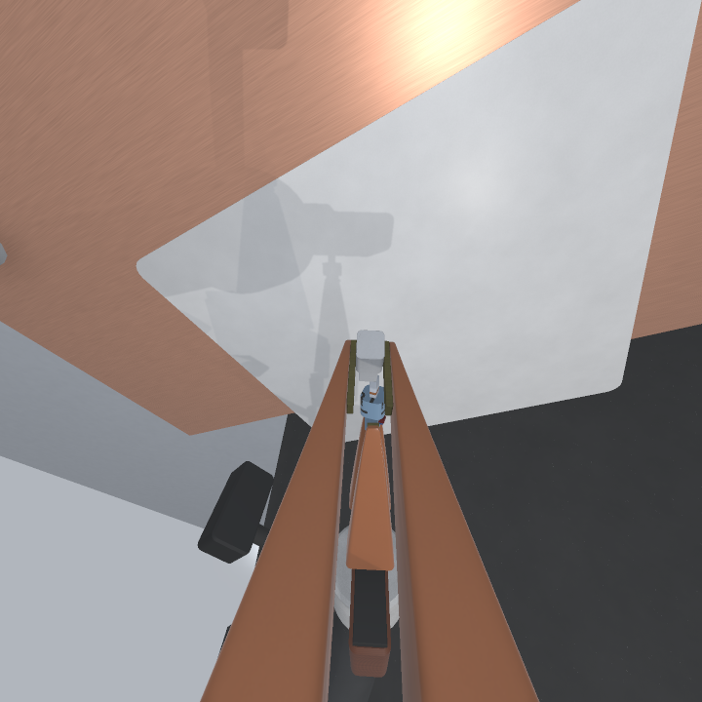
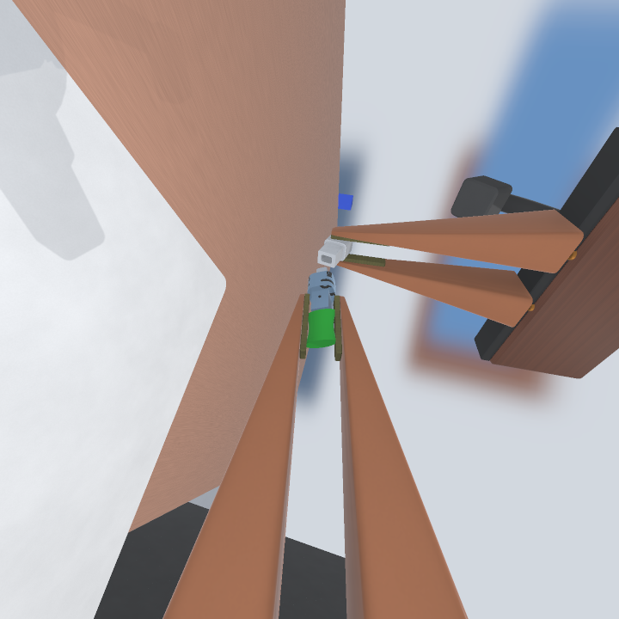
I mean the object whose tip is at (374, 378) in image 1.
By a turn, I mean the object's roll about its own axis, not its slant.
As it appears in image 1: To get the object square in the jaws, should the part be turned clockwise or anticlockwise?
Anticlockwise
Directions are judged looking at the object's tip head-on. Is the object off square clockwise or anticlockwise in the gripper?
Clockwise
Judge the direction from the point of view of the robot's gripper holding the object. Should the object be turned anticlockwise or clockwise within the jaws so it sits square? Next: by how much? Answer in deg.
Clockwise, 18.1°
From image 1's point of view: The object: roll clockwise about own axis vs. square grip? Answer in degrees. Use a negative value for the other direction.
18.1
